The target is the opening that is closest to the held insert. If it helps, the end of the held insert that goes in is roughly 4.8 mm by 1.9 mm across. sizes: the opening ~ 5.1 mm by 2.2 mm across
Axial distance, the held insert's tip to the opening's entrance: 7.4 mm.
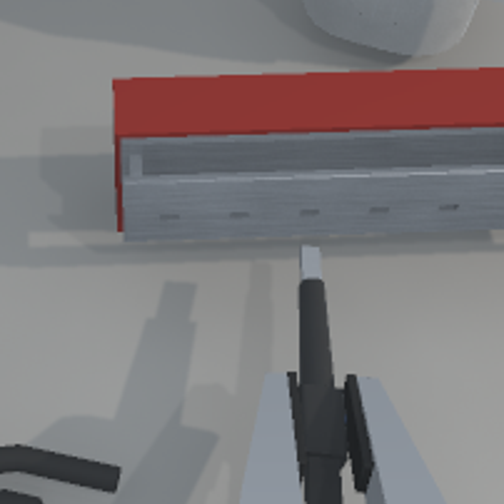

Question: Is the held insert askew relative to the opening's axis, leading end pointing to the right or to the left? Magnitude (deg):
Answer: Right, 5 deg
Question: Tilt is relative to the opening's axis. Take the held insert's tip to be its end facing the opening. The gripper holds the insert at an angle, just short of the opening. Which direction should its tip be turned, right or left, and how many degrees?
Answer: Left, 5 degrees
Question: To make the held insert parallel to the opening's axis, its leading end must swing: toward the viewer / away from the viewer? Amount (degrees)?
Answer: Toward, 7 deg
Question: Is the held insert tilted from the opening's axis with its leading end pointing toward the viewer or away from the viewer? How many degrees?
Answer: Away, 7 deg
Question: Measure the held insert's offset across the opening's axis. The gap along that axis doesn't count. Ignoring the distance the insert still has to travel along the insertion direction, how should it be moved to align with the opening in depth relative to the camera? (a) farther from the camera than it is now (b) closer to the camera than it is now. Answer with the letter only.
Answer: b
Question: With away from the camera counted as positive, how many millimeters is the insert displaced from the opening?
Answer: 5.1 mm
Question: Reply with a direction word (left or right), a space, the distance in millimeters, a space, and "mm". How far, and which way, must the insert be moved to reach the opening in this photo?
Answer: right 1.7 mm
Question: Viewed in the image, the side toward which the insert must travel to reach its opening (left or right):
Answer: Right
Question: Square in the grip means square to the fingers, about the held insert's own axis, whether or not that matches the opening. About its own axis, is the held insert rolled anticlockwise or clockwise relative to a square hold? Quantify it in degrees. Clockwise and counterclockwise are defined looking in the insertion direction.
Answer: Hard to tell from this view: somewhere between 47 deg clockwise and 1 deg anticlockwise. A closer look or another angle would help.
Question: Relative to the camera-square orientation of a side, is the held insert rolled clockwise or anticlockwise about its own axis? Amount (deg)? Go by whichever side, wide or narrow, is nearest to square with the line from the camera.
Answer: Unclear from this view: somewhere between 57 deg clockwise and 9 deg clockwise. A closer look or another angle would help.
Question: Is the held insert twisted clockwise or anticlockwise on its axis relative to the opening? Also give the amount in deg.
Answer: Unclear from this view: somewhere between 27 deg clockwise and 21 deg anticlockwise. I'd look again from closer, or from another side.
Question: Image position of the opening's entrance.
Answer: (309, 212)
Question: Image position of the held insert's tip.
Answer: (309, 248)
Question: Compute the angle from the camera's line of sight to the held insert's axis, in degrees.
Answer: 47 deg
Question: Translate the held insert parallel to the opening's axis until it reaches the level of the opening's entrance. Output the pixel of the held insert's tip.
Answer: (305, 226)
